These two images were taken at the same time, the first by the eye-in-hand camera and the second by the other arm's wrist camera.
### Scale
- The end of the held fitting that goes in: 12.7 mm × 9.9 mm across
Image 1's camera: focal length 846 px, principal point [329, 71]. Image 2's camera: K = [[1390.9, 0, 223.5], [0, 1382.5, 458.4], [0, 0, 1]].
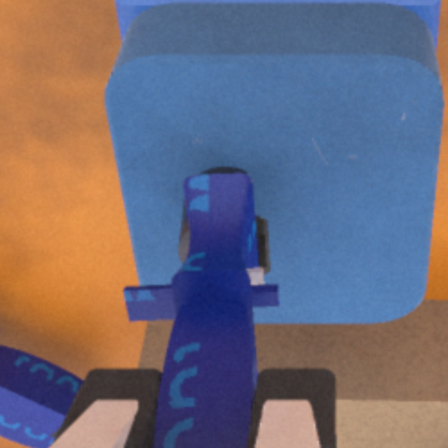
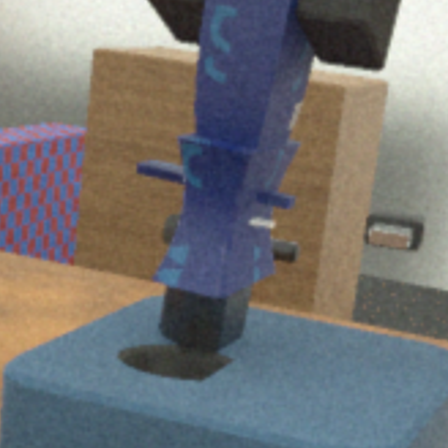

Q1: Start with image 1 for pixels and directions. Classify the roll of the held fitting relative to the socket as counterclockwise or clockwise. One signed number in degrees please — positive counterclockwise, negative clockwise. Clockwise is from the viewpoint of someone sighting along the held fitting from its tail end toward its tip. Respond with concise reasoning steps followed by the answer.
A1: Across its tip, its midline runs from [195, 197] to [256, 194]
Matched to the socket, that would run from [195, 197] to [256, 194]
So it's rolled about 0°
=> 0
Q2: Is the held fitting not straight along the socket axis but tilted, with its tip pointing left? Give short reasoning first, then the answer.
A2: Tip at [225, 195]
30 mm back along its center line: [215, 357]
If it were straight, that would be at [201, 359]
The difference has a component of 13.5 px right
At about 7.93 px/mm, that's 13.5 / 7.93 = 1.7 mm
Its tail end leans asin(1.7 / 30) = 3° that way, so its tip points left
=> yes
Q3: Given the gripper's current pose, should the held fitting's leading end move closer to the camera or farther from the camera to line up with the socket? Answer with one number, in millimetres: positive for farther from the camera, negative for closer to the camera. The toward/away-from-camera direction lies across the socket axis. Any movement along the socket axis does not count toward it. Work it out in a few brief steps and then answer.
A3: Image 1: tip at [225, 195], socket at [237, 246]
Image 2: tip at [204, 338], socket at [180, 361]
Let g be the gap along the axis, d the offset away from image 1's camera, and s the offset to the right in image 1
s ≈ -2.9 mm
In image 1 it looks -7.5 mm out along the axis: 0.73 g + 0.68 d + 0.01 s = -7.5
In image 2 it looks 3.4 mm out along the axis: 0.96 g - 0.24 d - 0.13 s = 3.4
Solving: g = 0.3 mm, d = -11.3 mm
=> 11.3
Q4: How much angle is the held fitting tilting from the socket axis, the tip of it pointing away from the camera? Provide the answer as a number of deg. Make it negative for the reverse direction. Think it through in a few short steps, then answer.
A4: If it were straight, the held fitting would be seen about 44° from end-on
It's seen about 43° from end-on
Its tail end leans 44 - 43 = 1° closer to the camera, so its tip points farther from the camera
=> 1
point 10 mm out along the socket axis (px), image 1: [231, 294]
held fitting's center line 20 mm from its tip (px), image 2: [232, 191]
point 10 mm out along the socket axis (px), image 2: [189, 284]
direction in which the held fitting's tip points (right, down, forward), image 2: [-0.18, 0.92, 0.34]
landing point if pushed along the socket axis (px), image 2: [204, 341]
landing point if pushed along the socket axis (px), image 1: [226, 194]
